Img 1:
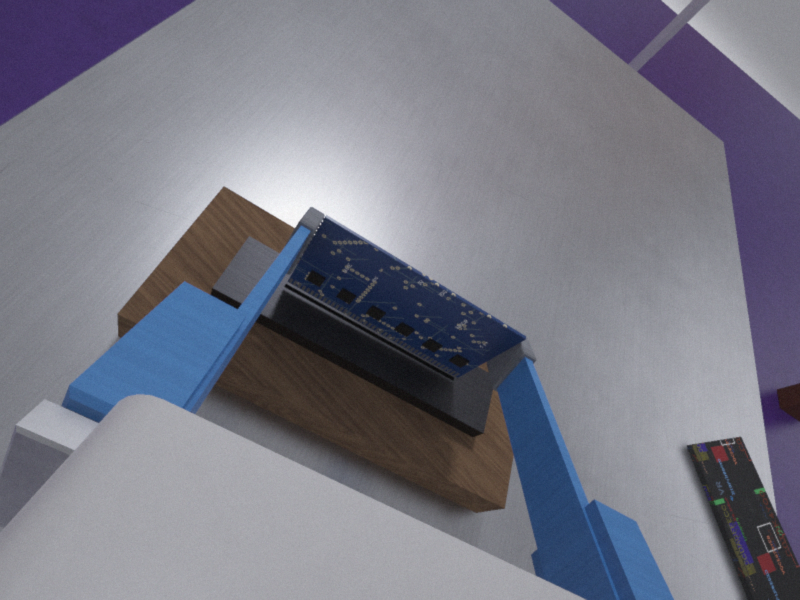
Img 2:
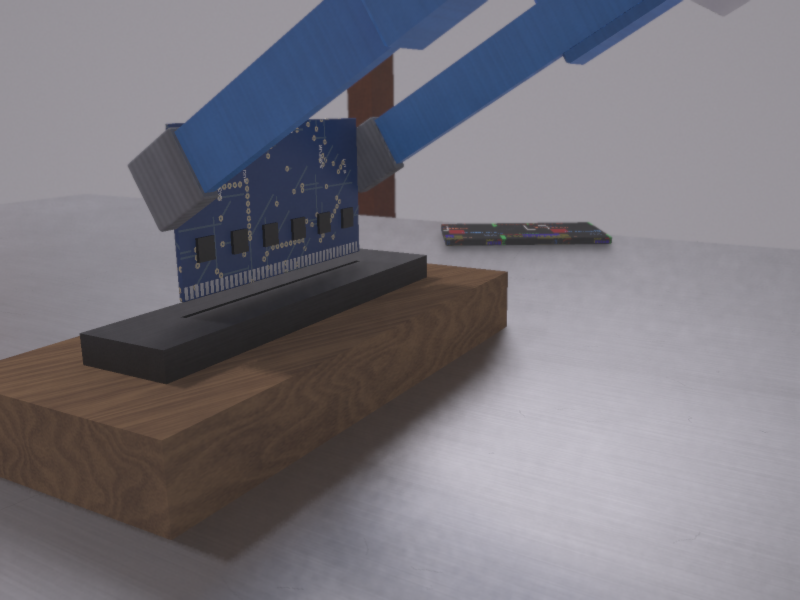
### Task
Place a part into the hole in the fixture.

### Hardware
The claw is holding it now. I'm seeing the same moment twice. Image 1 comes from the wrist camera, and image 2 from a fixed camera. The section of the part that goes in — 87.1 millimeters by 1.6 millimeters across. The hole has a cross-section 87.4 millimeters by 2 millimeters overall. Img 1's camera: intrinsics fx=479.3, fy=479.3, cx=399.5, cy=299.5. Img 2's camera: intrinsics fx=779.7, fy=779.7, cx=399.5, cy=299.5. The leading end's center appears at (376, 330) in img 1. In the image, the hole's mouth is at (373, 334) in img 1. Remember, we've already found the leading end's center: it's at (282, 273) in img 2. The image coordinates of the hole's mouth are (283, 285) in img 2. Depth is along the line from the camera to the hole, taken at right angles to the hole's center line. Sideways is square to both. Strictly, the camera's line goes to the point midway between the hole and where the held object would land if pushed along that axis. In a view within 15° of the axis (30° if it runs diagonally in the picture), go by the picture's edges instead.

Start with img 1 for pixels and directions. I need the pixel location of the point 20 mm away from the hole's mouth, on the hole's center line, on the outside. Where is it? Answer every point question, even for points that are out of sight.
(392, 315)
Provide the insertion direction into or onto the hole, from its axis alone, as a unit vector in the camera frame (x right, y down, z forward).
[-0.44, 0.43, 0.78]
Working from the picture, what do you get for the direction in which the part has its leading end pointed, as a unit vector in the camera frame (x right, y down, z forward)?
[-0.45, 0.43, 0.78]
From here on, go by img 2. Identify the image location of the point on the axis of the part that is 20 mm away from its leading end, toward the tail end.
(279, 210)
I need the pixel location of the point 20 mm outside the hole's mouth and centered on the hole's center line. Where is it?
(280, 223)
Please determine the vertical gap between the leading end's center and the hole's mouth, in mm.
3.9 mm
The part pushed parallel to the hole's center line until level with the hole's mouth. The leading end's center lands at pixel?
(283, 285)
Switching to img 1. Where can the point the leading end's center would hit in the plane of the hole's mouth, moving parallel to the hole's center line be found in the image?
(373, 334)
